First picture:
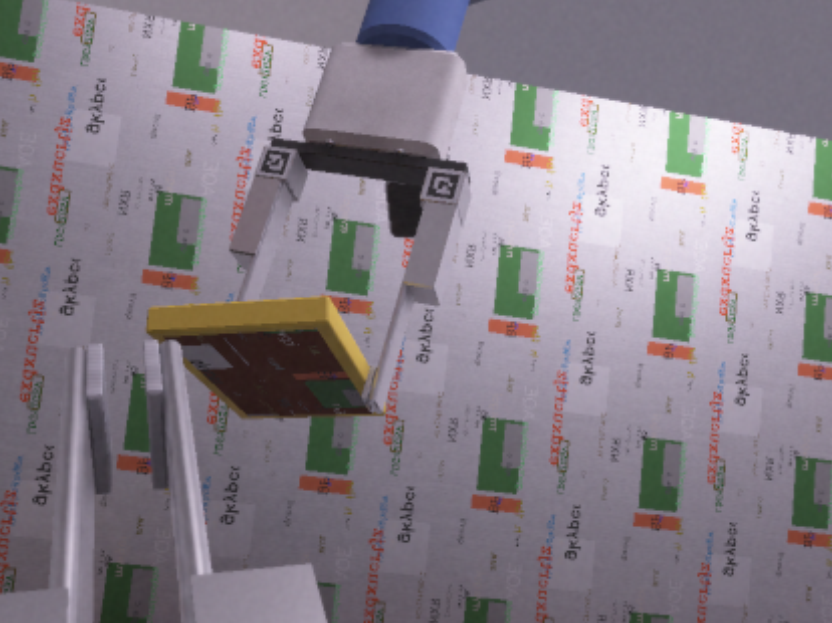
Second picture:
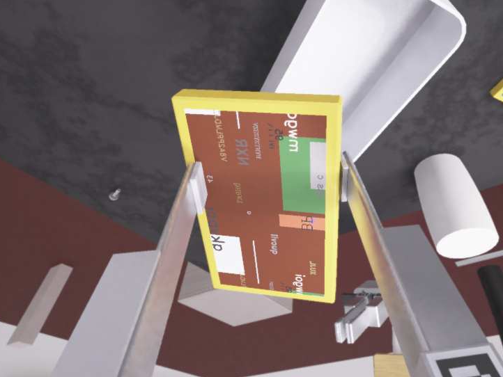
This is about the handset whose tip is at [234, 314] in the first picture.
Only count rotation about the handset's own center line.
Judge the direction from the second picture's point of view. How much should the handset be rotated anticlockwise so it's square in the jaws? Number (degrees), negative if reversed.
15

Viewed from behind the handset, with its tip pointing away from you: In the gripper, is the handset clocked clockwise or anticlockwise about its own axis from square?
Clockwise
